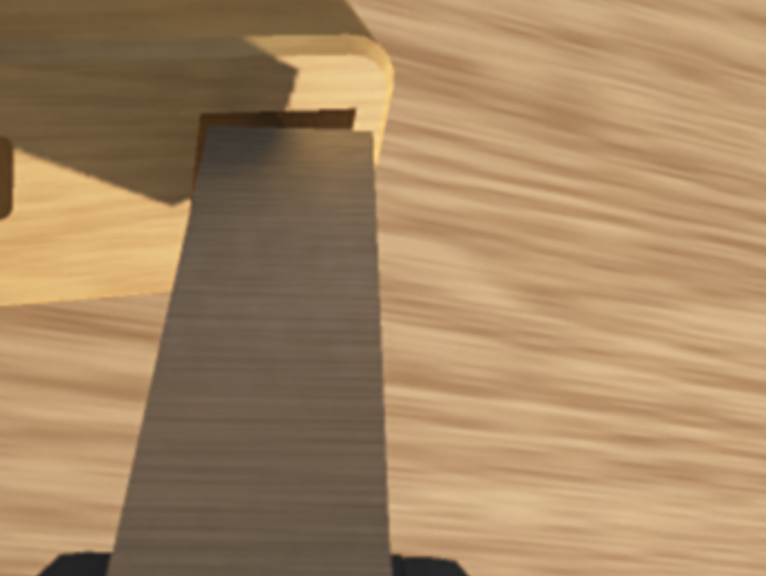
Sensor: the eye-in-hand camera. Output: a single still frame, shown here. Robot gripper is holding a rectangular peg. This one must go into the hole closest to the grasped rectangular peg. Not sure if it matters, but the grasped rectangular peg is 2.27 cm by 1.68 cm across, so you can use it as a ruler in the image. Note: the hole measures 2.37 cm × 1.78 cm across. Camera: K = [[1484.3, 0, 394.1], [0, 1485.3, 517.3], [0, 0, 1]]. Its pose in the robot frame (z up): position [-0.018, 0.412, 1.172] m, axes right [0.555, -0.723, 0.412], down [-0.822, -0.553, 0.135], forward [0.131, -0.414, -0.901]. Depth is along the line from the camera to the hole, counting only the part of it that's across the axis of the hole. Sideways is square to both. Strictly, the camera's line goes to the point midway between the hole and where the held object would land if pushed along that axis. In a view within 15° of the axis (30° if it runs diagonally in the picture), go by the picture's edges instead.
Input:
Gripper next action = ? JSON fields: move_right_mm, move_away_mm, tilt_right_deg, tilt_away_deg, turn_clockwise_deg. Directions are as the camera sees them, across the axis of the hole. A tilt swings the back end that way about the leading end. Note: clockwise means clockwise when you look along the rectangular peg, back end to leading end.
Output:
{"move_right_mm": -0.8, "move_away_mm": 1.3, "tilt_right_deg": 13, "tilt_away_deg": 22, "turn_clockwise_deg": 6}

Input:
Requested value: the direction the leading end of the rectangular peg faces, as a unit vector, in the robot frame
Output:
[0.55, -0.01, -0.83]

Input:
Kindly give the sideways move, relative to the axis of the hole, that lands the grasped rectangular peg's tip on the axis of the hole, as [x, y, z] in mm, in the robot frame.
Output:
[-0.9, -0.8, -0.9]

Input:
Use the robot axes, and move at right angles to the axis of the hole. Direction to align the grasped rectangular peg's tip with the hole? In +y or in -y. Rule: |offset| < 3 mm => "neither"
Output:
neither

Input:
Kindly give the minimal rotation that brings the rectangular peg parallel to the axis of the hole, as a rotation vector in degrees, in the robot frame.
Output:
[21, 4, 14]
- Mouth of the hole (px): (272, 165)
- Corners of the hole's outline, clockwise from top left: (200, 113), (357, 107), (337, 211), (188, 221)
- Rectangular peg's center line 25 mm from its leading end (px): (285, 260)
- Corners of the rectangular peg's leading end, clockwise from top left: (208, 126), (373, 130), (369, 244), (212, 240)
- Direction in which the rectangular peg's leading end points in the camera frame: [-0.03, -0.56, 0.83]
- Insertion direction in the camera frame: [-0.37, -0.70, 0.61]
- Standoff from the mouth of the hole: 7.8 mm
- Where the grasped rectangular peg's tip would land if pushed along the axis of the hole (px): (273, 156)
